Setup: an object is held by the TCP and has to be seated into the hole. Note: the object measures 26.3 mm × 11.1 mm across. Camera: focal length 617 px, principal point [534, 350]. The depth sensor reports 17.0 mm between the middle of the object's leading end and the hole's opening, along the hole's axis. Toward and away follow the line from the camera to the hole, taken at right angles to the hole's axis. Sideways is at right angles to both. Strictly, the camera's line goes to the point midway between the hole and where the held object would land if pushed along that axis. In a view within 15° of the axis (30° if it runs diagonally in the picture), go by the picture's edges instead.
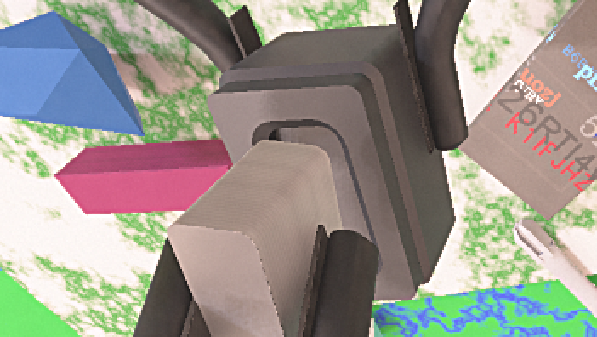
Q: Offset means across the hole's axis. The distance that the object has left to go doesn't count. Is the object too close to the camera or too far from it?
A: Too close
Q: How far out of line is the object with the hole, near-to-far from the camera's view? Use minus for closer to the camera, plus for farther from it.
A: -9.7 mm
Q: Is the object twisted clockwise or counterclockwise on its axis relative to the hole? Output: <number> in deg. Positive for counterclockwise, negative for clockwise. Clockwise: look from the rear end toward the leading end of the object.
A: -9
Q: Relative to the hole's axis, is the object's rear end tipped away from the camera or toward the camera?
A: Away
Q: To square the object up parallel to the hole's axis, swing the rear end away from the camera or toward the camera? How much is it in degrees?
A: Toward, 2°
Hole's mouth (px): [321, 207]
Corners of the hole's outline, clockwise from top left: [257, 133], [330, 130], [376, 271], [313, 272]
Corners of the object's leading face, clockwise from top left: [252, 137], [327, 146], [355, 292], [292, 284]
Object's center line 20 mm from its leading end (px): [248, 301]
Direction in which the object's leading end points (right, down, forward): [0.14, -0.68, 0.72]
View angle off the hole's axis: 39°
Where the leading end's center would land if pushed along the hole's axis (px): [346, 173]
